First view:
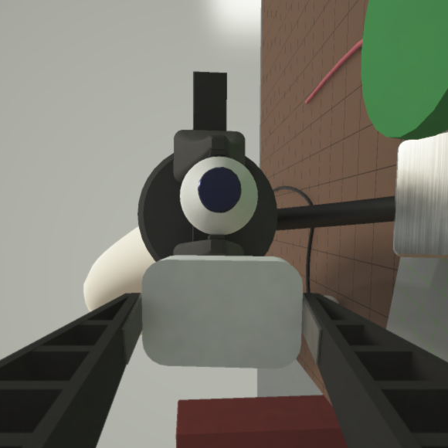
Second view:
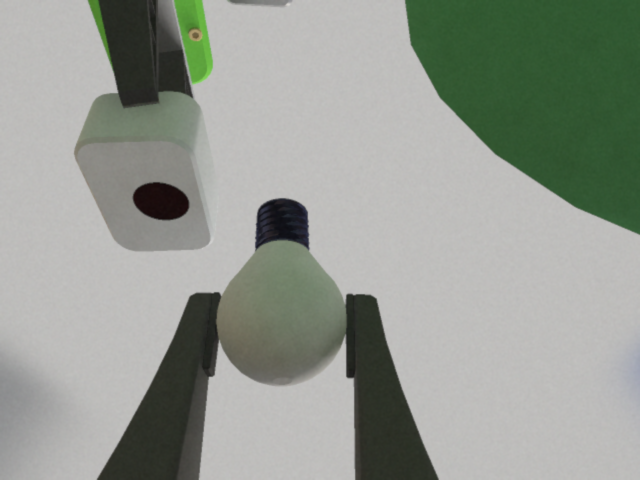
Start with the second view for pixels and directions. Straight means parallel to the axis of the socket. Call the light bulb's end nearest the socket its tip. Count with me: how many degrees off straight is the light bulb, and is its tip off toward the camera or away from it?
4 degrees, toward the camera.
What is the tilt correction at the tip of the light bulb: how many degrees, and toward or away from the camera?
4° away from the camera
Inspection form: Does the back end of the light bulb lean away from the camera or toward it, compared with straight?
The back end leans 4° away from the camera.
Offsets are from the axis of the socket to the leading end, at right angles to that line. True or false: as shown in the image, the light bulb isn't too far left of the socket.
True
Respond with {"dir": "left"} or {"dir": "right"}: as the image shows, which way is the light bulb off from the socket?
{"dir": "right"}
